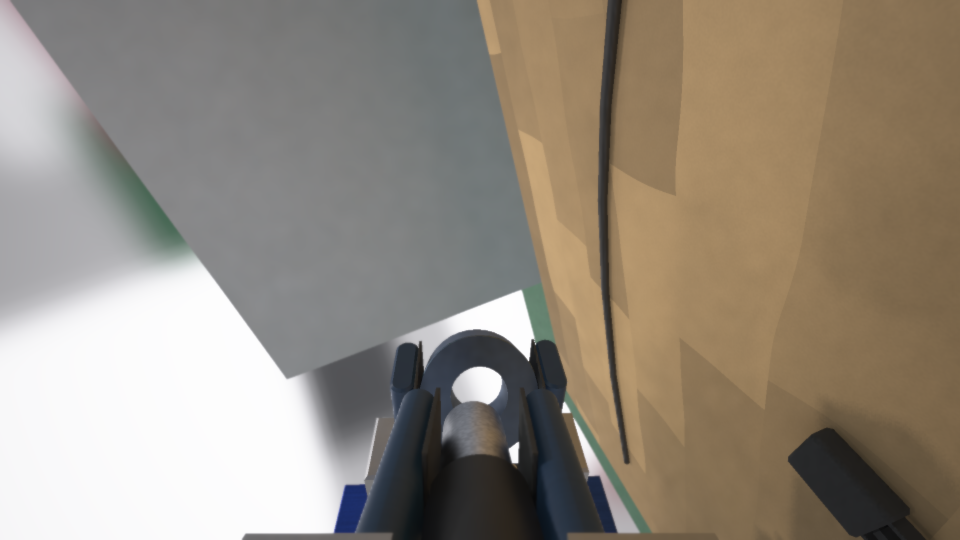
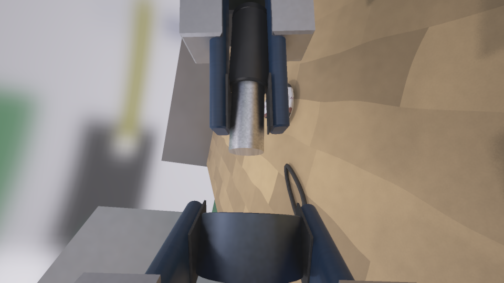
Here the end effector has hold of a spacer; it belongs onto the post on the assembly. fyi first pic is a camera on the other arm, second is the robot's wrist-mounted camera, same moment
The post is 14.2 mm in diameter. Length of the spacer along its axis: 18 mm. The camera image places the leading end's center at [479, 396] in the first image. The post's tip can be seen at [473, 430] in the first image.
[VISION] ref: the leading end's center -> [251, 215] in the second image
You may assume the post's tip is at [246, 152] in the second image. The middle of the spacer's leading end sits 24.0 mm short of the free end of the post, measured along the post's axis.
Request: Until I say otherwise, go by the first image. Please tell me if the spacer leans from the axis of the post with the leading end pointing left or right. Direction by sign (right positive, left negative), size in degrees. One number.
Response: 0.8
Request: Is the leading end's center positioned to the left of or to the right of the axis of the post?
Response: right
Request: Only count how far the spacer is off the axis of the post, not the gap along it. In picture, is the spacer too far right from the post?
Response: Yes
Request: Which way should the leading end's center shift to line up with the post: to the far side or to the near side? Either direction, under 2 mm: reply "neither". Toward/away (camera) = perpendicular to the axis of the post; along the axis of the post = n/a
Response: neither
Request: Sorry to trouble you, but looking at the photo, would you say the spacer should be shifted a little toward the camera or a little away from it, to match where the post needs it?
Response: toward
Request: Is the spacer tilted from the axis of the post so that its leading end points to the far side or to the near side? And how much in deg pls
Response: 5.4° to the near side
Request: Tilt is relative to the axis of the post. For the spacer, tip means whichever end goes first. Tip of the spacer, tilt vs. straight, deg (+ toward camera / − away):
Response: 5.4°
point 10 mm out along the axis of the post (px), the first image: [471, 413]
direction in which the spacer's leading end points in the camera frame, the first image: [0.05, -0.04, -1.00]
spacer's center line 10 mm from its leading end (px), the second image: [250, 245]
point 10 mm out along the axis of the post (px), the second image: [245, 177]
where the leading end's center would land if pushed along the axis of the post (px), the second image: [252, 152]
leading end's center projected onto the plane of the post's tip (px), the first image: [484, 432]
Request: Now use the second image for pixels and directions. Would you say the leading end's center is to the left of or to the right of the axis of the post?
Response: right
